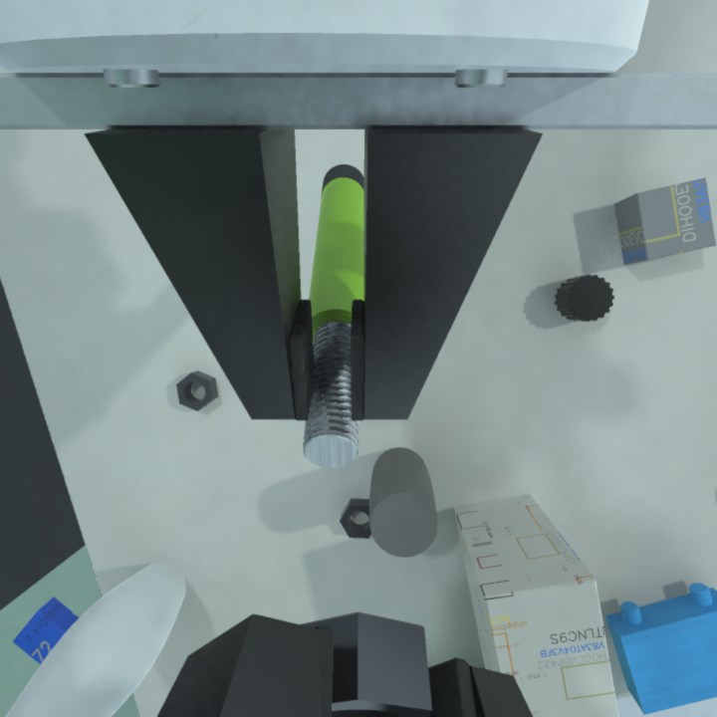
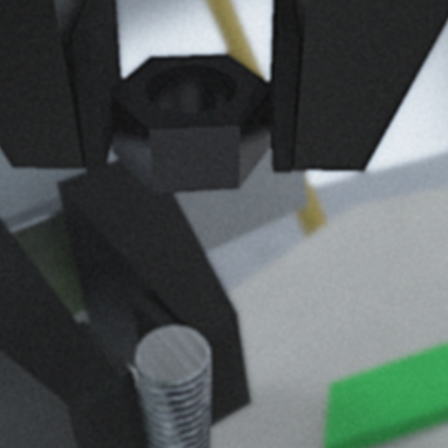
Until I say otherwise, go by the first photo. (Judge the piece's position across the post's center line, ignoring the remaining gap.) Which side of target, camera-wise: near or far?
Near.

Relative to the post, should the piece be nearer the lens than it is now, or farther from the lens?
Farther

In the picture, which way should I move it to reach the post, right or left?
left
